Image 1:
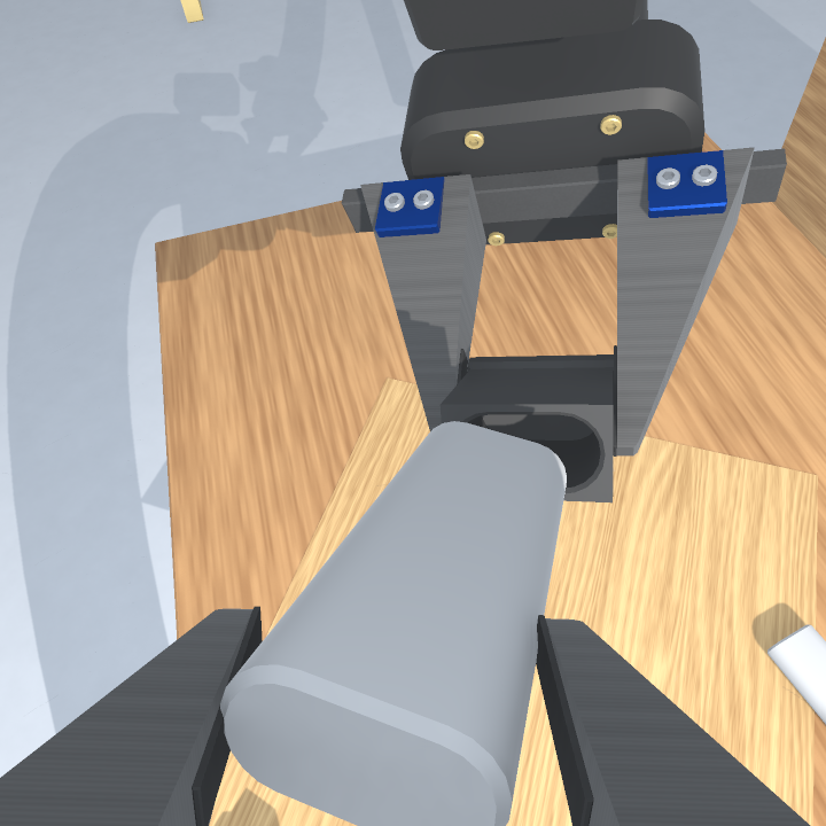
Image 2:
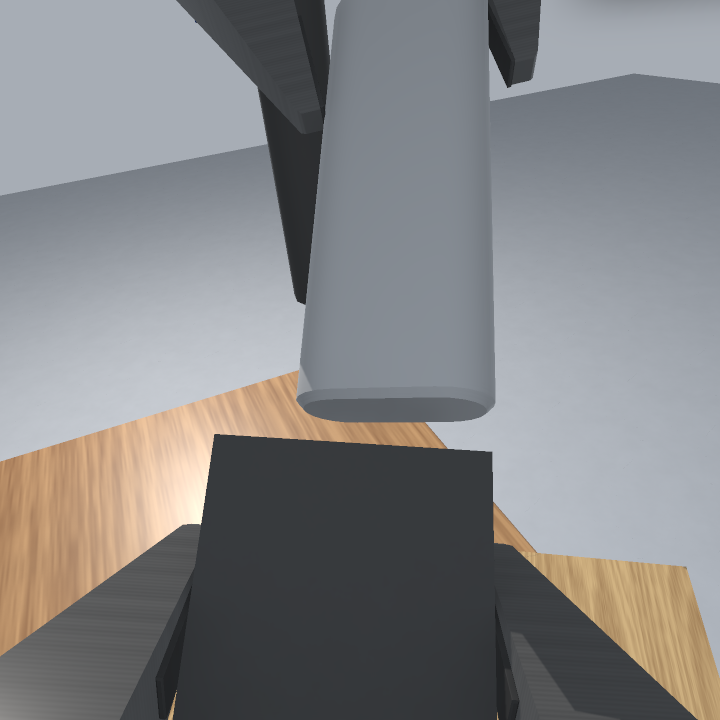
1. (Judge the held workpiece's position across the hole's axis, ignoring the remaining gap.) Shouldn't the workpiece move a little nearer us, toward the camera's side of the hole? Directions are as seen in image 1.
Yes

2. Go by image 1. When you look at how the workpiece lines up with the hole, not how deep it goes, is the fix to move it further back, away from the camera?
No

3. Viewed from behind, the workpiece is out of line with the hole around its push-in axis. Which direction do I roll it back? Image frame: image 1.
Counterclockwise

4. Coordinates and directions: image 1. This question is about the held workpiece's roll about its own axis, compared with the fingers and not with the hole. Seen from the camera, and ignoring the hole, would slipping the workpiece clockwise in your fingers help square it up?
No

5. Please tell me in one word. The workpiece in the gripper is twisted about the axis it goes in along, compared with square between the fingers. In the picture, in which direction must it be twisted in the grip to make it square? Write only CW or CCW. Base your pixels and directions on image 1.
CCW

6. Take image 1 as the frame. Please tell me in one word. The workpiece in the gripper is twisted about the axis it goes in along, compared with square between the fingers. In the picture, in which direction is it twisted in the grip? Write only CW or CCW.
CW

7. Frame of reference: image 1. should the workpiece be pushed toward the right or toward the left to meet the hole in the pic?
toward the right

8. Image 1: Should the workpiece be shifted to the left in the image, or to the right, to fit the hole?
It should be shifted to the right.

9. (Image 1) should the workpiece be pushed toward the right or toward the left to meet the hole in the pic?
toward the right
